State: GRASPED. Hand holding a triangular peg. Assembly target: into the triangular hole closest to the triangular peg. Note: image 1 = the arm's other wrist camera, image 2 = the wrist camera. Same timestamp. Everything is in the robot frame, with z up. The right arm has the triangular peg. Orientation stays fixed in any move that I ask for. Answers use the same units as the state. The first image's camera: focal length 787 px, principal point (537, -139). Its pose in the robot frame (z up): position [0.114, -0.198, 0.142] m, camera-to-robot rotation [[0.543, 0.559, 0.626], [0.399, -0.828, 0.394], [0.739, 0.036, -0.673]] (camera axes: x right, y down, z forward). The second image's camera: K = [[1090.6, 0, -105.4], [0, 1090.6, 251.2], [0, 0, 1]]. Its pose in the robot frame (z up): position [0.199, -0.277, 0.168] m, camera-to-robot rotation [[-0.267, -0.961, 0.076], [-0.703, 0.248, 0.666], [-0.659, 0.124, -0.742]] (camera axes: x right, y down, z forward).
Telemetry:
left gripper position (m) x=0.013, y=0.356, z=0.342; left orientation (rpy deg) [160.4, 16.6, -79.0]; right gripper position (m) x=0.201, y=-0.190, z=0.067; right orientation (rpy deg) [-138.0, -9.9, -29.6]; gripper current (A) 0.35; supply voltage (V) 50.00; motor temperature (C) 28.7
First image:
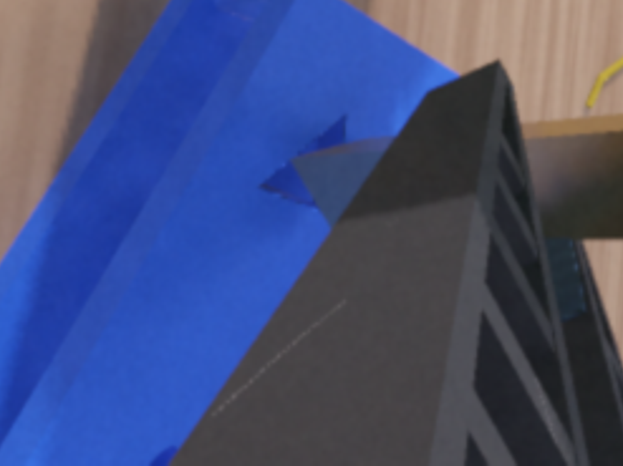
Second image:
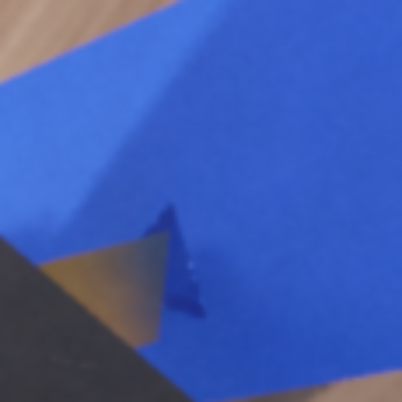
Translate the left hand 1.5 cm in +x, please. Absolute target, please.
x=0.028, y=0.356, z=0.342

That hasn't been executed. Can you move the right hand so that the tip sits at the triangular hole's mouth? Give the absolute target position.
x=0.201, y=-0.190, z=0.064
